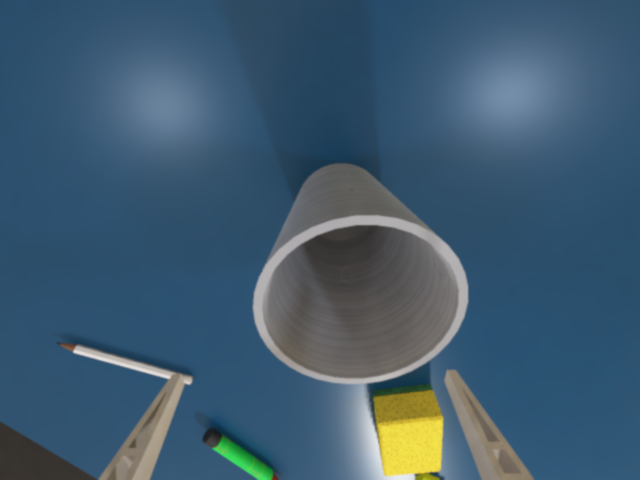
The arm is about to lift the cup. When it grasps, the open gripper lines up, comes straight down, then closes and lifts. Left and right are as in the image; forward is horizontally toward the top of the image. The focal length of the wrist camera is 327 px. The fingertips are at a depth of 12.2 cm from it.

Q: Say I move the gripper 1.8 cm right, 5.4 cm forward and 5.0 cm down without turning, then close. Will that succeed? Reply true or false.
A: false

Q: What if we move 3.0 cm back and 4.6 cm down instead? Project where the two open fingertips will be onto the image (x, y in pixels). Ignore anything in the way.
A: [224, 344] and [405, 342]

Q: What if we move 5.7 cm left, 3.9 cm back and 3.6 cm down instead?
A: [110, 372] and [299, 370]

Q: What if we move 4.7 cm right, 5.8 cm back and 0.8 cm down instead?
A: [312, 444] and [514, 441]

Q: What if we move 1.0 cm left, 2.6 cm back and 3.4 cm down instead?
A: [197, 356] and [393, 353]
